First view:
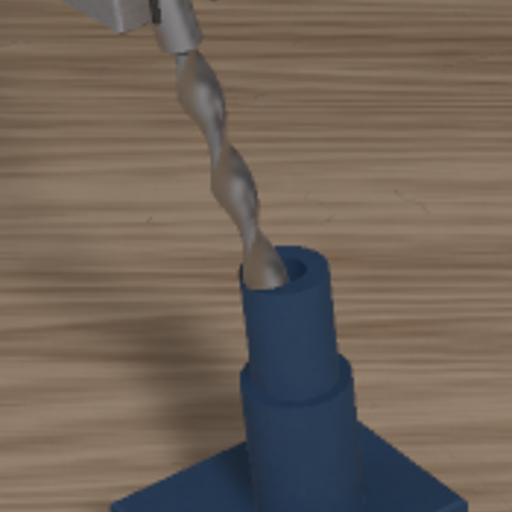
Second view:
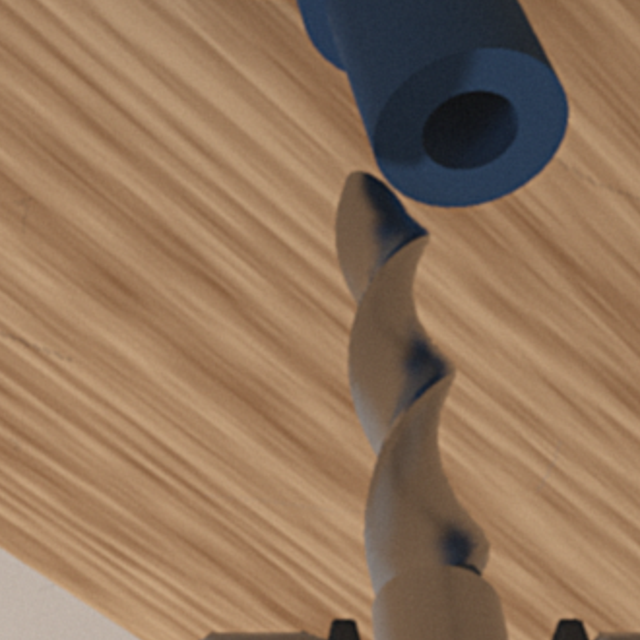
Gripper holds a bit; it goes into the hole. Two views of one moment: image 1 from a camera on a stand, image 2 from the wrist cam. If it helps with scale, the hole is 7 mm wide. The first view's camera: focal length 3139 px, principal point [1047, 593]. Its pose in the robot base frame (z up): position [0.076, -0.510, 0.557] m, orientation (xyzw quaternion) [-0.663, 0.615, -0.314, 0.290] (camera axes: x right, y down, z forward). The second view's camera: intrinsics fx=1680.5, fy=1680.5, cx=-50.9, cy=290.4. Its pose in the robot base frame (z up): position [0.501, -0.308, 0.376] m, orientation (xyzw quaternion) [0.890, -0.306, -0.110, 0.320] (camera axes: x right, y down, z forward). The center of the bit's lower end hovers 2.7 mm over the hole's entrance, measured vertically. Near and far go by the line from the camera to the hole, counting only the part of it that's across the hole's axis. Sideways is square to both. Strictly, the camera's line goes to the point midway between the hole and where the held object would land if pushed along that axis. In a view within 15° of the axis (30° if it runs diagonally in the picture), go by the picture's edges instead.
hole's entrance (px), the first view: [284, 269]
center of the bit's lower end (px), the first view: [267, 283]
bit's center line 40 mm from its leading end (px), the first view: [189, 63]
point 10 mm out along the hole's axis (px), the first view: [278, 216]
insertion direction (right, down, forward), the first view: [-0.06, 0.77, 0.63]
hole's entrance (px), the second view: [470, 130]
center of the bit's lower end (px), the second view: [377, 203]
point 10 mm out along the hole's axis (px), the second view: [505, 213]
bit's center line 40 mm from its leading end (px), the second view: [429, 564]
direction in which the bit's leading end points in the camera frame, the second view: [0.14, -0.53, 0.84]
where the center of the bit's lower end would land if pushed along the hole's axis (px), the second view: [370, 181]
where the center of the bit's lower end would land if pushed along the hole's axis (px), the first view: [269, 297]
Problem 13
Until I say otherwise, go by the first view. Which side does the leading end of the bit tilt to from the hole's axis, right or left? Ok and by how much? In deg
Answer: right, 10.9°
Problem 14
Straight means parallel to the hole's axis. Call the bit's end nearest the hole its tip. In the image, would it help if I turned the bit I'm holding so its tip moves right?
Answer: No
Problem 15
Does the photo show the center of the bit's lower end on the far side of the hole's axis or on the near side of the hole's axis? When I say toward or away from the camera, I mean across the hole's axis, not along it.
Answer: near side
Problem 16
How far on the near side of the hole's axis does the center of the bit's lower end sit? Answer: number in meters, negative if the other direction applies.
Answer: 0.0075
